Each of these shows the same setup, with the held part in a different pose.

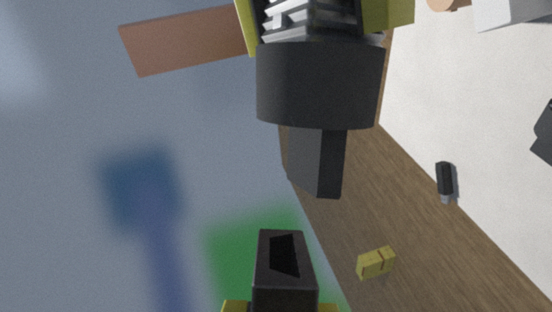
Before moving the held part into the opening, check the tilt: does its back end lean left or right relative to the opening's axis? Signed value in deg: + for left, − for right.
-1

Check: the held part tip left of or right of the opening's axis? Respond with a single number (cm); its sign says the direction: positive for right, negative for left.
0.64

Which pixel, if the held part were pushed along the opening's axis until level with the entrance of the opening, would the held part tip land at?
(305, 229)

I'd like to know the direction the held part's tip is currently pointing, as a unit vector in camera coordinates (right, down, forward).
[-0.04, 0.97, 0.24]

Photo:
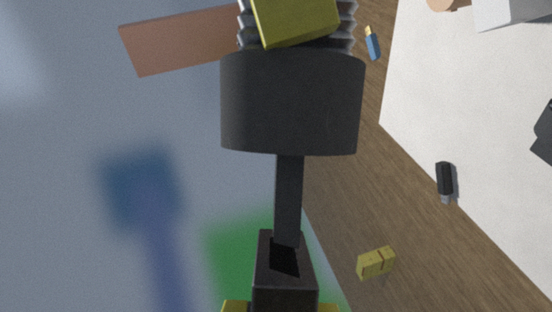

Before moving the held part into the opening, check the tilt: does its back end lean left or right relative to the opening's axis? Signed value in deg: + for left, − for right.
0

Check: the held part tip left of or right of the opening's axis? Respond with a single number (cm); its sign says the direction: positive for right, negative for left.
0.00

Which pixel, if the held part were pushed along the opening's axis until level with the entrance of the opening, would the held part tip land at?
(282, 251)

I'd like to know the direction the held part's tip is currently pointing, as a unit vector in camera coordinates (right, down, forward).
[-0.04, 0.99, 0.10]

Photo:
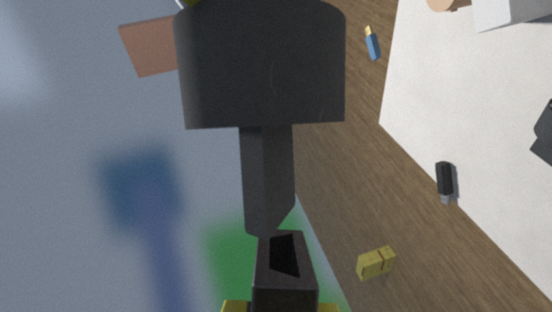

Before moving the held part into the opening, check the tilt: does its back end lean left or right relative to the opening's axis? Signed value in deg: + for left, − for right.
5

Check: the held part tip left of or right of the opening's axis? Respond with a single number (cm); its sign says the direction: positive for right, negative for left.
-0.31

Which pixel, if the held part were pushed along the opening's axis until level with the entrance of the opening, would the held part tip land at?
(269, 268)

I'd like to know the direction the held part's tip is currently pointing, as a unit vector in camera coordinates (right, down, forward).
[0.05, 0.99, 0.10]

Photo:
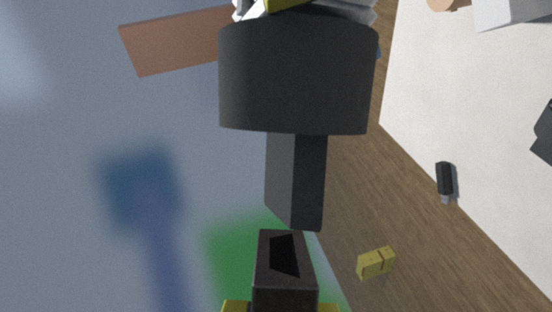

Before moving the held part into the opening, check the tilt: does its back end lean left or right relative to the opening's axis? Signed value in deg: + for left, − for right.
0

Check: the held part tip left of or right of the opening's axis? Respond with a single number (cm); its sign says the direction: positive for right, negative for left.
0.04

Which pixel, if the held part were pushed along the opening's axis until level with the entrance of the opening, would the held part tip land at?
(284, 257)

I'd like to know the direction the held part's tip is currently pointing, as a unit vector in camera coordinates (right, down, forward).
[-0.05, 0.99, 0.14]

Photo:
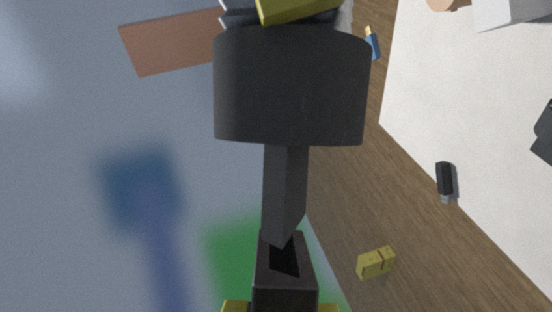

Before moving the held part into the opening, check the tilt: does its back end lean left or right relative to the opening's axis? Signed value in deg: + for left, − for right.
0

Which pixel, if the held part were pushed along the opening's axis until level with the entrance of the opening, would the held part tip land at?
(282, 261)

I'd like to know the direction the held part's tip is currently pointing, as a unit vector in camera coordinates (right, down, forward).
[-0.04, 0.99, 0.10]

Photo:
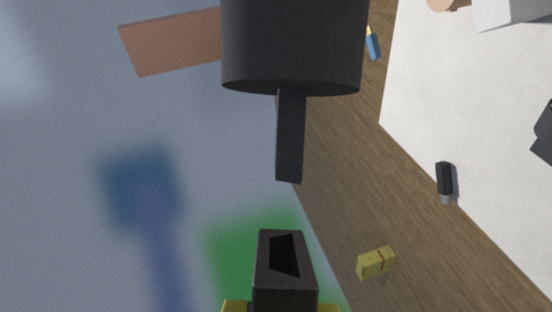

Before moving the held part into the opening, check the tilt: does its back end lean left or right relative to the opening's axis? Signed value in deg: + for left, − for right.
0

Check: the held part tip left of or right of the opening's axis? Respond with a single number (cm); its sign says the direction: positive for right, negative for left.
-0.02

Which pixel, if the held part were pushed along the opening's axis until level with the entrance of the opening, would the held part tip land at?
(281, 251)

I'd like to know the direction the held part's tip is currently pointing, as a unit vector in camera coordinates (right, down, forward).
[-0.04, 0.99, 0.11]

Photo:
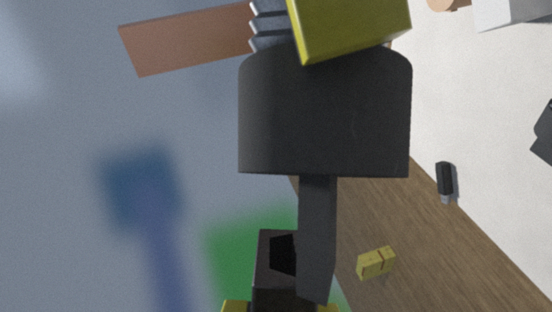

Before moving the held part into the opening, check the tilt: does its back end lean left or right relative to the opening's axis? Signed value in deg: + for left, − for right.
2

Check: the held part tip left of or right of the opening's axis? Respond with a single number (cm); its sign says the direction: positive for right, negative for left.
0.86

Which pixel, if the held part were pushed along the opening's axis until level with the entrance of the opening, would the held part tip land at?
(317, 291)

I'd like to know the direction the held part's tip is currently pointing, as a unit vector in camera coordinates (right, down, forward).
[-0.03, 1.00, -0.08]

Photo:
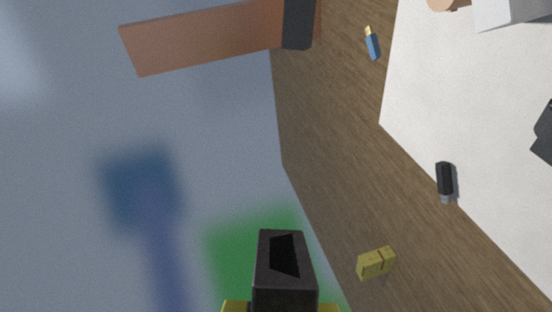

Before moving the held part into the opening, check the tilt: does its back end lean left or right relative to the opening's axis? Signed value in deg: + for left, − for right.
-2

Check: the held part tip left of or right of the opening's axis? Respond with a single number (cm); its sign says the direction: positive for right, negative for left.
0.12

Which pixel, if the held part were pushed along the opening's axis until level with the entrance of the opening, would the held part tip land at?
(287, 245)

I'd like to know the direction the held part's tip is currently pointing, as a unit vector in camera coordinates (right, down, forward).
[-0.07, 0.93, 0.37]
